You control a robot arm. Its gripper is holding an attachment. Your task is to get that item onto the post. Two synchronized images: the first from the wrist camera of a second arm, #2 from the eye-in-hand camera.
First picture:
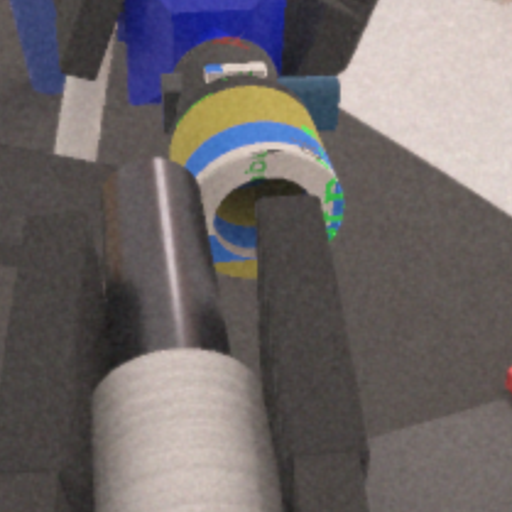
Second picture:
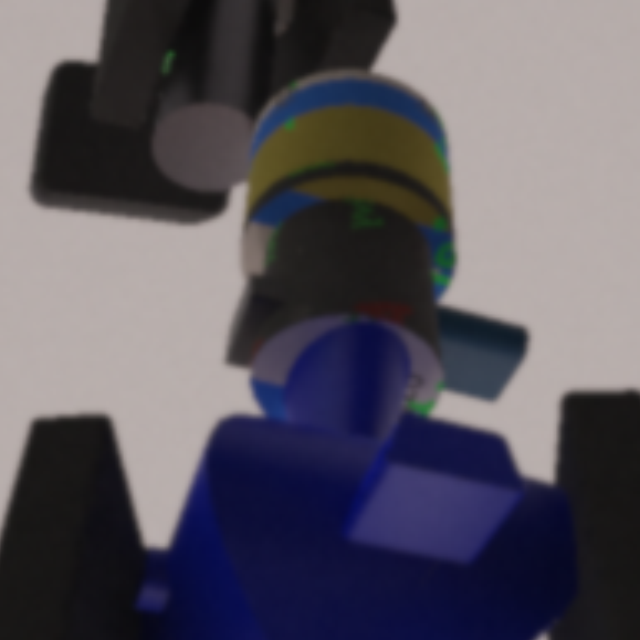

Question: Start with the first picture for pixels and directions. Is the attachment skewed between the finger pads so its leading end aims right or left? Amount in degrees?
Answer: 1° right

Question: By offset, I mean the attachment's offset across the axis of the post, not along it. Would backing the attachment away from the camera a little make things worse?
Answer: Yes

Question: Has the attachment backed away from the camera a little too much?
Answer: Yes

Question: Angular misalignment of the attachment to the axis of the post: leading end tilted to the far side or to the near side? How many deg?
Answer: 1° to the near side

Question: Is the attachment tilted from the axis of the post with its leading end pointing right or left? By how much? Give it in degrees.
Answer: 1° right

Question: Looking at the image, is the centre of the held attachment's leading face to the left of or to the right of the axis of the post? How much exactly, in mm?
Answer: 14.0 mm right

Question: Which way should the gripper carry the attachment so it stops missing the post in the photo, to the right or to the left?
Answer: It should carry it to the left.
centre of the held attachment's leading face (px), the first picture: (264, 219)
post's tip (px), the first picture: (150, 198)
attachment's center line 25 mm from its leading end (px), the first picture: (234, 119)
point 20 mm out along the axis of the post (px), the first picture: (140, 114)
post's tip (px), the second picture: (208, 148)
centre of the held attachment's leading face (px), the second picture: (350, 148)
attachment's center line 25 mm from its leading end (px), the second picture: (347, 301)
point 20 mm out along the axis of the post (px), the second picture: (192, 269)
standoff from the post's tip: 0.4 mm
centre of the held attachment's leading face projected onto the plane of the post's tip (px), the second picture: (350, 146)
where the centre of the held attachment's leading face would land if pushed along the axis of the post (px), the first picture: (265, 221)

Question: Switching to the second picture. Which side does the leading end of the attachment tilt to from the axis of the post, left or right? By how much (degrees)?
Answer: 1° right

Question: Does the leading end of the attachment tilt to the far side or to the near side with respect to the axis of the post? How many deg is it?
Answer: 1° to the far side
